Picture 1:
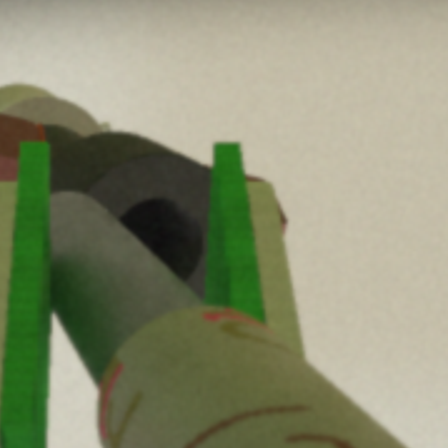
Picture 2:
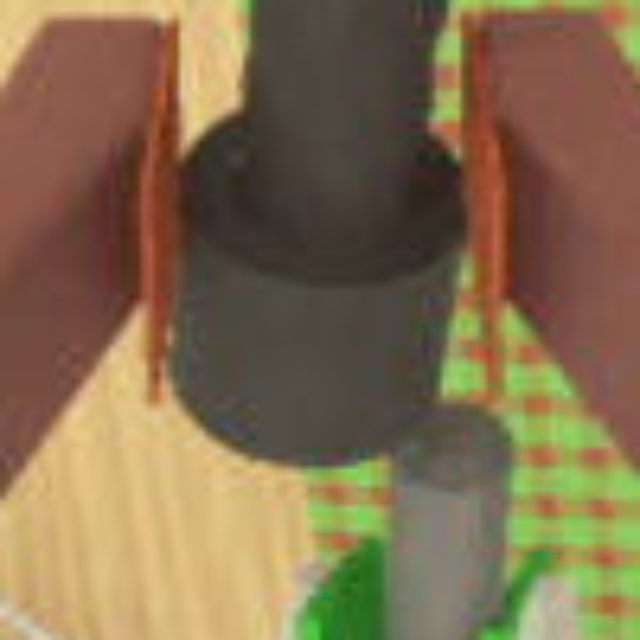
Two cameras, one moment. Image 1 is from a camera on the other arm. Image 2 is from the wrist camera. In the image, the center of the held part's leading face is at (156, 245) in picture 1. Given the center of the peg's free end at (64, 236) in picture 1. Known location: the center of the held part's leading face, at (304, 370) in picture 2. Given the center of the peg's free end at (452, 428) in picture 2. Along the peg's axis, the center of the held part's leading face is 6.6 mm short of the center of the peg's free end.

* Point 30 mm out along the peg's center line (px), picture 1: (32, 195)
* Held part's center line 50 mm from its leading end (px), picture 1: (58, 176)
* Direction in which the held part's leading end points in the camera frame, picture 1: [0.25, 0.19, -0.95]
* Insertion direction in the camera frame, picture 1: [0.16, 0.16, -0.97]
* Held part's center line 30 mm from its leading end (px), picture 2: (339, 73)
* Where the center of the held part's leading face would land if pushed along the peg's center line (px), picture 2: (305, 427)
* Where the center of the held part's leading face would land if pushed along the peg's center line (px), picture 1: (168, 256)

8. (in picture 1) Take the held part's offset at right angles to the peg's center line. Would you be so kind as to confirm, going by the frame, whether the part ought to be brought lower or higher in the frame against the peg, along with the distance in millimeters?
Higher, 2.6 mm

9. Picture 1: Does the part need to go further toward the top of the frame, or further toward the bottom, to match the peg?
Further toward the top

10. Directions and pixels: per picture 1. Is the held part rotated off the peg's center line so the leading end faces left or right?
Right

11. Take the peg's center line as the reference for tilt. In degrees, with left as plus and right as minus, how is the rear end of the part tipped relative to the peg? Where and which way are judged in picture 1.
+5°
